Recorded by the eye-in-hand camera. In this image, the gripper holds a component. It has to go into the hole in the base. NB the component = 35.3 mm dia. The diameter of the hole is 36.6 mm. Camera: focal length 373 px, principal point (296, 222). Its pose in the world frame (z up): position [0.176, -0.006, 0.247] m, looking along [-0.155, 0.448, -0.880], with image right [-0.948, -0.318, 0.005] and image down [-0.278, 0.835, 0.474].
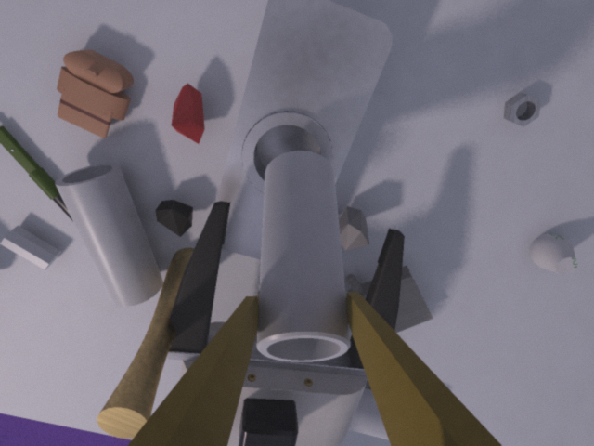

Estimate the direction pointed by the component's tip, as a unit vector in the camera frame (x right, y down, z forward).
[-0.01, -0.82, 0.58]
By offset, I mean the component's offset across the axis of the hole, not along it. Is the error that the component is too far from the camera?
Yes
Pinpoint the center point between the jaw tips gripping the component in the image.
(302, 306)
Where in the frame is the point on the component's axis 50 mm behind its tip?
(301, 261)
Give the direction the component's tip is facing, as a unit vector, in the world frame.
[0.15, -0.42, -0.89]
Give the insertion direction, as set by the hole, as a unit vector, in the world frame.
[0.00, 0.00, -1.00]
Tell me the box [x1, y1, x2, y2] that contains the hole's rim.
[253, 124, 321, 190]
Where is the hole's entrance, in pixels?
(287, 158)
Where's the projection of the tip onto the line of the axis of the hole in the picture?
(287, 167)
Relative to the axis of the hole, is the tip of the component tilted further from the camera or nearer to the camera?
nearer
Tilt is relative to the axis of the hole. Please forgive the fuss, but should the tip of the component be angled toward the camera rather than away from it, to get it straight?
No
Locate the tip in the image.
(299, 175)
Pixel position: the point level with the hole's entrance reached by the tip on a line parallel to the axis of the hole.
(299, 166)
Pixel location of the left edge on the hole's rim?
(253, 158)
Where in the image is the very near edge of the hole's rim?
(287, 124)
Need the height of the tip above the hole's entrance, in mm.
14 mm
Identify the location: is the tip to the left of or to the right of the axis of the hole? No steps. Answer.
right
